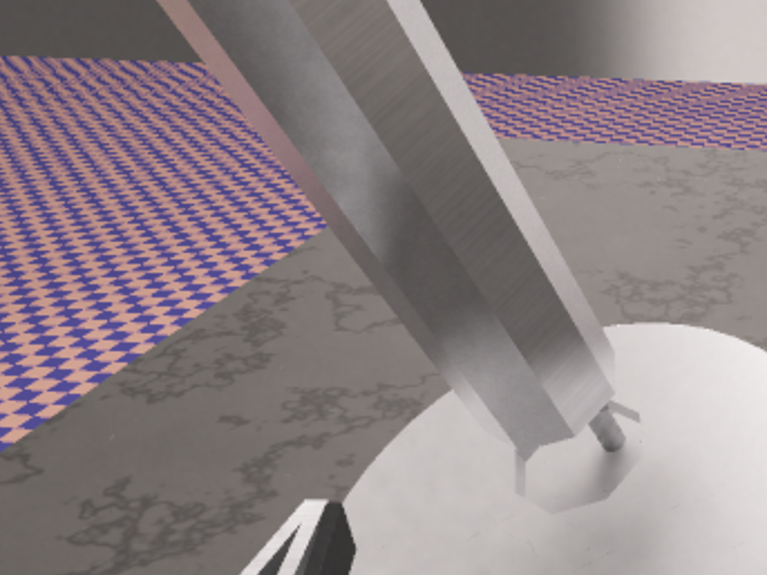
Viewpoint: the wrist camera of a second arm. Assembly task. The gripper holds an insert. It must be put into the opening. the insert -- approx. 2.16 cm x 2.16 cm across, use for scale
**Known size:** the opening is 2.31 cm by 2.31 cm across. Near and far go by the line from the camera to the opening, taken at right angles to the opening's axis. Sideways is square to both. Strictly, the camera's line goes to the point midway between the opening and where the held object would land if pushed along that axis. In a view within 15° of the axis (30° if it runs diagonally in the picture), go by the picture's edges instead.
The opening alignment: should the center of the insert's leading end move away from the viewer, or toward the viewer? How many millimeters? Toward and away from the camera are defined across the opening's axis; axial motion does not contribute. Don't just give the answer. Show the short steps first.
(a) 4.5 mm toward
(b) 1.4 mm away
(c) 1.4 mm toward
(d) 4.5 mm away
Tip at [552, 395], opening at [577, 453]
Gap along the axis ≈ 17.7 mm
Pushed straight in, it lands at [596, 463]
Its miss has a component of 19.0 px toward the viewer
Scale that way ≈ 4.24 px/mm
Offset = 19.0 / 4.24 = 4.5 mm
Final answer: d
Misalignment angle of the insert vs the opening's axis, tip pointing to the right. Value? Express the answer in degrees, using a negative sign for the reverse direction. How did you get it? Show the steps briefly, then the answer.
Tip at [552, 395]
50 mm back along its center line: [376, 126]
If it were straight, that would be at [376, 126]
The difference has a component of 0.0 px to the right
At about 8.48 px/mm, that's 0.0 / 8.48 = 0.0 mm
Its tail end leans asin(0.0 / 50) = 0° that way
Final answer: 0
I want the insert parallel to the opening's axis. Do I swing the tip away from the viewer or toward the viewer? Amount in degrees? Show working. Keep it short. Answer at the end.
If it were straight, the insert would be seen about 49° from end-on
It's seen about 49° from end-on
Its tail end leans 49 - 49 = 0°
Final answer: 0°
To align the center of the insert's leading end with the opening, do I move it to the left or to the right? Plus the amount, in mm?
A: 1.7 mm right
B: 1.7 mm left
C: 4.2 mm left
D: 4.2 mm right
B
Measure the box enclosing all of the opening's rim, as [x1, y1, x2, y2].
[515, 398, 642, 512]
